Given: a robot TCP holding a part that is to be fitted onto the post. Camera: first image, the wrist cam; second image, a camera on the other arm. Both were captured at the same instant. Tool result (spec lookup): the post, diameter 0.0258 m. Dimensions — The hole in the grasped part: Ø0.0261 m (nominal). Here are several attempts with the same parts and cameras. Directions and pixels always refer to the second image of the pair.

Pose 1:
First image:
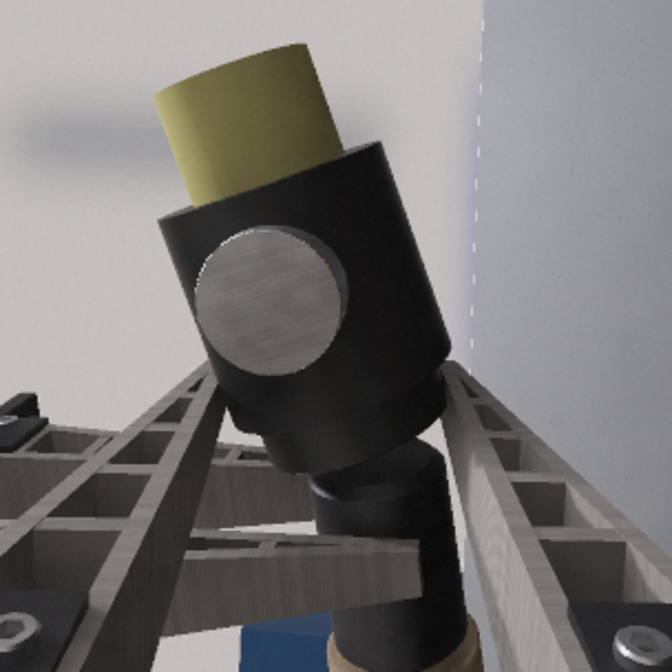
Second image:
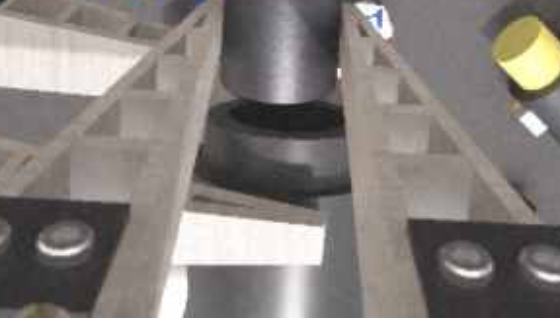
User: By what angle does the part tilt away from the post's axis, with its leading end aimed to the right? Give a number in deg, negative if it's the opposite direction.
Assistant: 0
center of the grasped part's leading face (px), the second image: (288, 115)

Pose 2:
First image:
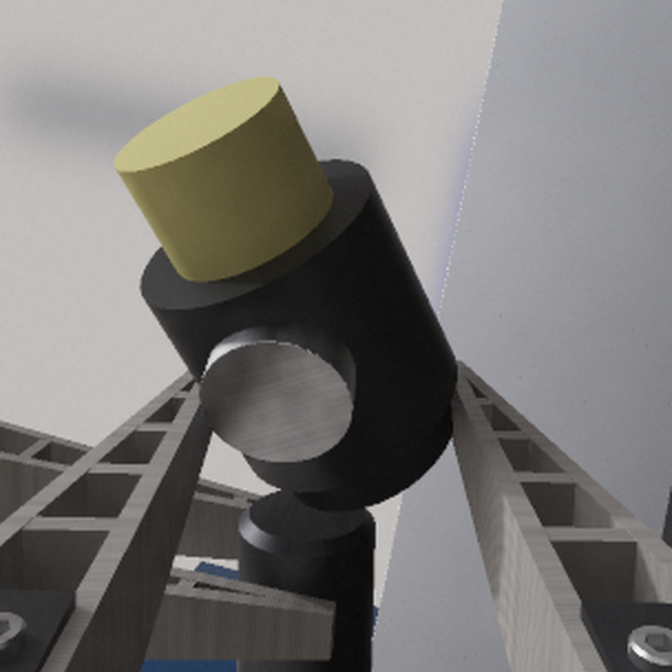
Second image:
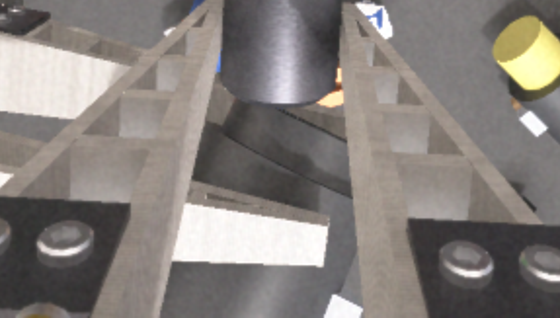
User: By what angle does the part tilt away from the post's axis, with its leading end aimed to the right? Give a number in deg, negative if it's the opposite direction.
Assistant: 21
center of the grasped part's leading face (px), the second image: (307, 121)

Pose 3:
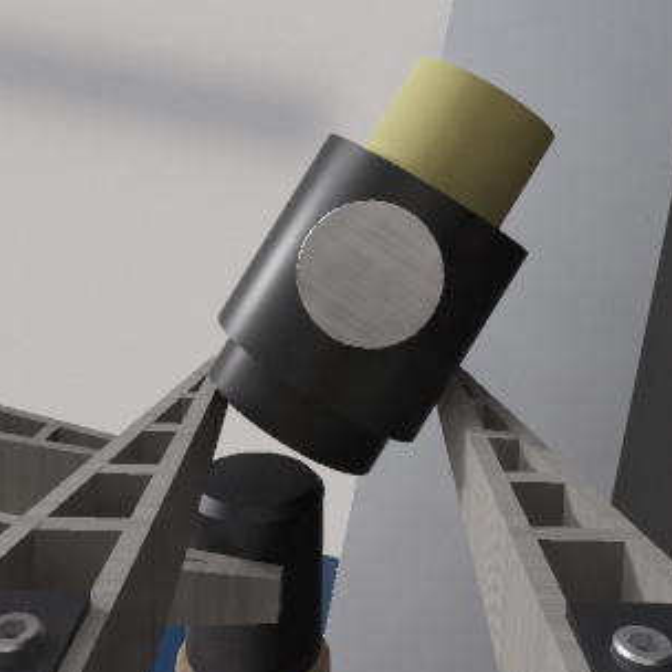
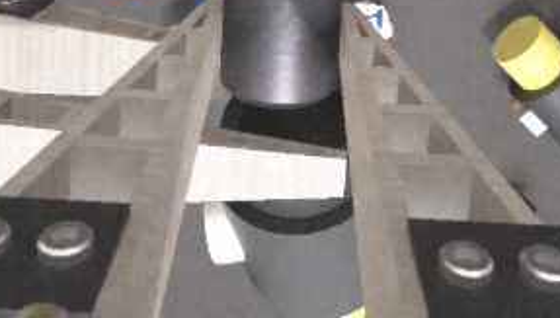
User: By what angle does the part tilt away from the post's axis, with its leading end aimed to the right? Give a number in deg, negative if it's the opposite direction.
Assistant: -11
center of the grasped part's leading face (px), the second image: (295, 119)

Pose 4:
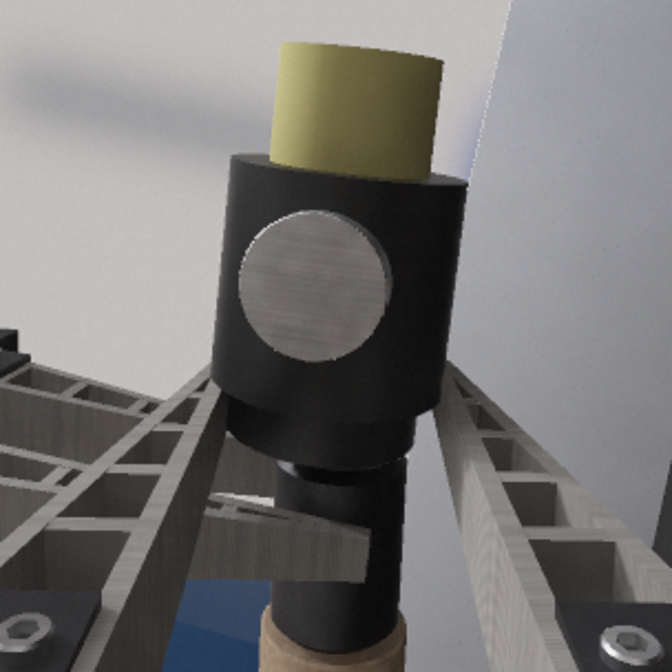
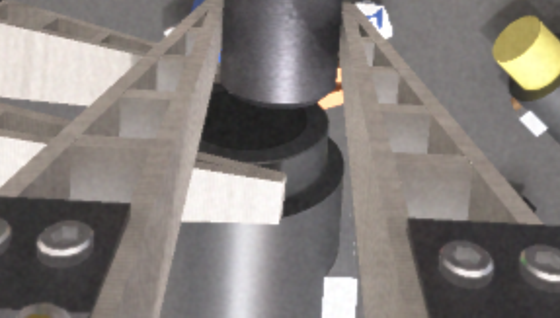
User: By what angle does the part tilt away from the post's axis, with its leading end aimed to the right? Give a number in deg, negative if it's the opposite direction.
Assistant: -1
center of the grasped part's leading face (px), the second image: (247, 117)

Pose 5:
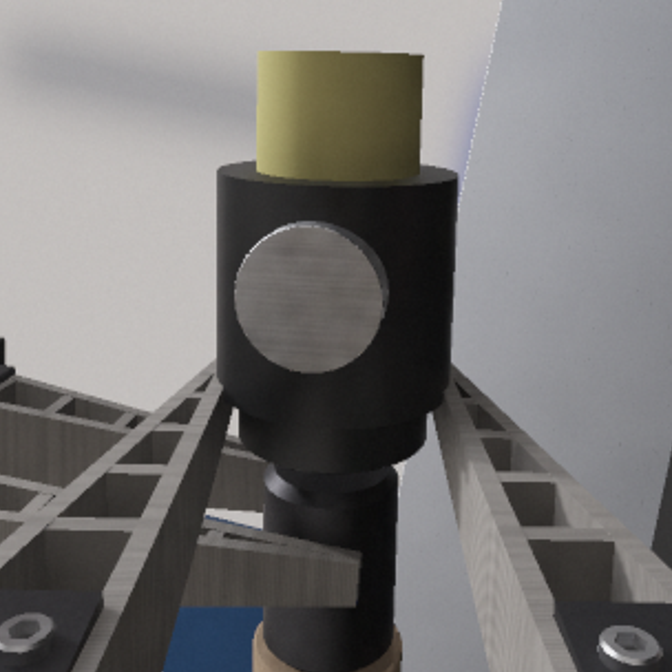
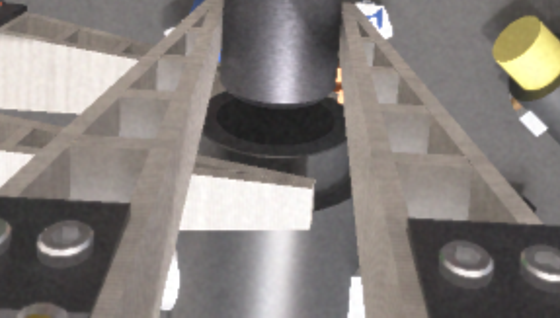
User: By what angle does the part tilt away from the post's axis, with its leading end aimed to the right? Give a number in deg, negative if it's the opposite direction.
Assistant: 0
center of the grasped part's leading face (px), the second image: (275, 117)
